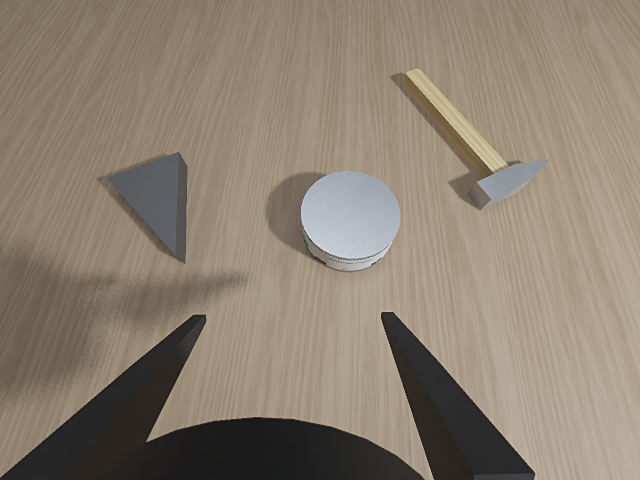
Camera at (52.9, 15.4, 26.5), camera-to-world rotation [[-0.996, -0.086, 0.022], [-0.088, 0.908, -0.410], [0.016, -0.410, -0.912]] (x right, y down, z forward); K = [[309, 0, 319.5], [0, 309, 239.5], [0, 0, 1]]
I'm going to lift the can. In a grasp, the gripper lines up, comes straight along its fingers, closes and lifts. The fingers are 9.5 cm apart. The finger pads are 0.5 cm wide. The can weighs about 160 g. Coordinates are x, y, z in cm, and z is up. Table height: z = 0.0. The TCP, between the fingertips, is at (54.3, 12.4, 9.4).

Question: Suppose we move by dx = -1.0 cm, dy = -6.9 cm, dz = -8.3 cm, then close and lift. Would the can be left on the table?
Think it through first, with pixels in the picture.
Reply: Open fingertips: (266, 256) and (374, 255)
Their height above the table: 1.2 cm
Way in: a finger hits the can at (377, 257).
Answer: Yes

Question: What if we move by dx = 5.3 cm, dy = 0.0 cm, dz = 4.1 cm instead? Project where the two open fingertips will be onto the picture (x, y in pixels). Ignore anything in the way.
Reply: (50, 287) and (275, 285)

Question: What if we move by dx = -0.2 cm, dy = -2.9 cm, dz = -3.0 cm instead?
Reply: (233, 282) and (375, 280)
